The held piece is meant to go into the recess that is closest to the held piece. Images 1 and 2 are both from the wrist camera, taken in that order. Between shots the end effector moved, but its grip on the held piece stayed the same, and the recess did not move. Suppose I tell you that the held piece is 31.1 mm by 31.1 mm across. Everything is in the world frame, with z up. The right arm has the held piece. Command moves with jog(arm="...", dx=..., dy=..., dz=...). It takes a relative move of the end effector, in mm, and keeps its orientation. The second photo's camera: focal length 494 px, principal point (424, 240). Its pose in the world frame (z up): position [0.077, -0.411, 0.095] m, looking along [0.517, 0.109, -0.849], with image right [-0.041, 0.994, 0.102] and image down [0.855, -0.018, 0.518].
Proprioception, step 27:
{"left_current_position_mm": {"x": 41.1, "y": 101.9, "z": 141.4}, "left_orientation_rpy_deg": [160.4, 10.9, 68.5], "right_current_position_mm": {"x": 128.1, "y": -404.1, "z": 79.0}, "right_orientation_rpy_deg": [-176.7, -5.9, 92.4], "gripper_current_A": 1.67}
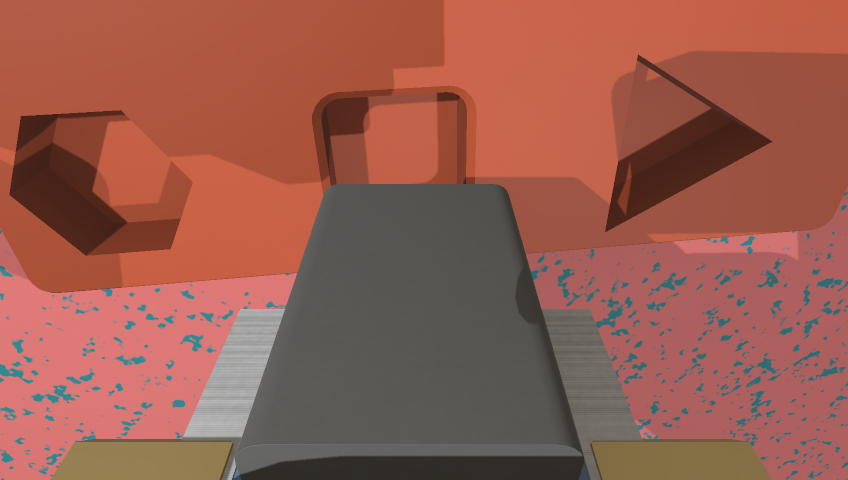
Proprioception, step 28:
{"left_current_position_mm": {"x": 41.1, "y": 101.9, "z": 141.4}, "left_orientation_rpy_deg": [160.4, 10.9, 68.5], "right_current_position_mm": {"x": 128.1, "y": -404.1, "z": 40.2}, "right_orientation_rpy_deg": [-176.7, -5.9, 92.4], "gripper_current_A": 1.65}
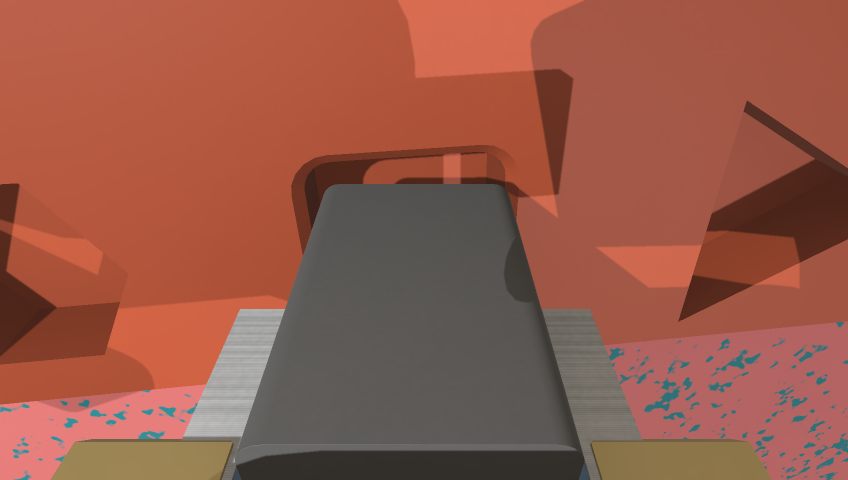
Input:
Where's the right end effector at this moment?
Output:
{"x": 128.1, "y": -404.1, "z": 40.2}
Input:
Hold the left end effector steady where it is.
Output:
jog(arm="left", dx=0.0, dy=0.0, dz=0.0)
